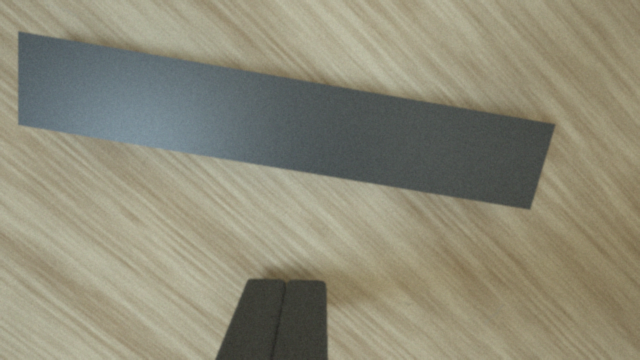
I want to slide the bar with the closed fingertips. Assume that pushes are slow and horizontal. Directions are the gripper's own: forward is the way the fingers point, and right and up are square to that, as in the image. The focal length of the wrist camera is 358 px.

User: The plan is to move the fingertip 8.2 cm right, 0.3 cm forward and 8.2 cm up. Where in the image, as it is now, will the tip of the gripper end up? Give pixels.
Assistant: [575, 43]

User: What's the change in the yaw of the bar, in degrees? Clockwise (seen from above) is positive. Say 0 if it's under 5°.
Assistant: -29

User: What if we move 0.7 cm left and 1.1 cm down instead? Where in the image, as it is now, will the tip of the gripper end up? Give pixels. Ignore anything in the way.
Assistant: [266, 327]
